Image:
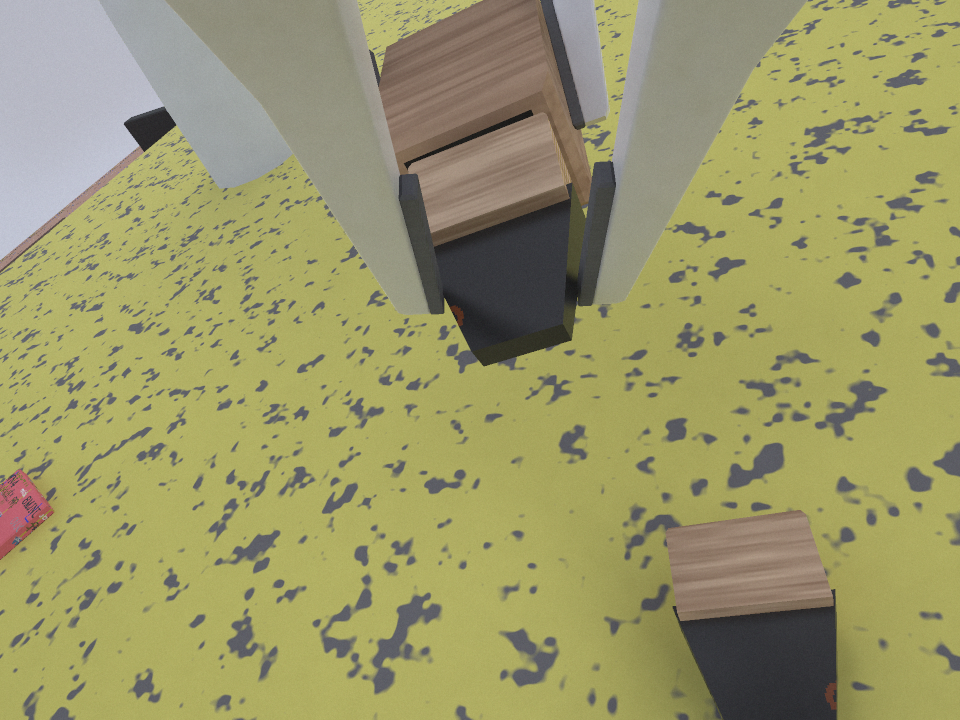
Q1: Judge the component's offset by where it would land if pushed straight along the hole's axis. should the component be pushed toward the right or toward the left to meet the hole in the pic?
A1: toward the left
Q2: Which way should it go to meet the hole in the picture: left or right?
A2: Left
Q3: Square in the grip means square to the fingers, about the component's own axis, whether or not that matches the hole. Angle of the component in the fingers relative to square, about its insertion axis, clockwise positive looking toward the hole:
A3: -17.7°
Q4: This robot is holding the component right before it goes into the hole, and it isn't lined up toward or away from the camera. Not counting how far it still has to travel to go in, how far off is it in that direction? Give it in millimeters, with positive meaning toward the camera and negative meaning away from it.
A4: +4.3 mm
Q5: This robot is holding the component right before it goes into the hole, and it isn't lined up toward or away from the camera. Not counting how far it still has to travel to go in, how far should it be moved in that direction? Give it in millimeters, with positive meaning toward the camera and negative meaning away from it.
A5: -4.3 mm
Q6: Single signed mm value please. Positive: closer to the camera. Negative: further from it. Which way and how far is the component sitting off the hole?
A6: 4.3
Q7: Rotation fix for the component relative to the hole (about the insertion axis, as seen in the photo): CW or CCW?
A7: CCW
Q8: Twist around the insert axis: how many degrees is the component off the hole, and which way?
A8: 2.1°, clockwise
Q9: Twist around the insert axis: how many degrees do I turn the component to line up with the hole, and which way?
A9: 2.1°, counterclockwise
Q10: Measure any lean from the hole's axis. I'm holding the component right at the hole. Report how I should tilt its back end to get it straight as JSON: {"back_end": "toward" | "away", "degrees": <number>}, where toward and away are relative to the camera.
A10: {"back_end": "toward", "degrees": 12.2}
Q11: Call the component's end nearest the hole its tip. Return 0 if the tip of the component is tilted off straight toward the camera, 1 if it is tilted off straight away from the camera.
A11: 0
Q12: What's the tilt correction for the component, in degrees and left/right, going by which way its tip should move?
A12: 5.7° right
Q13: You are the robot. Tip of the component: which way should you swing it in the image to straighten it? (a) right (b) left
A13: a
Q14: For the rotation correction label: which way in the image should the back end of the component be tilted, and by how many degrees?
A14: Left, 5.7°
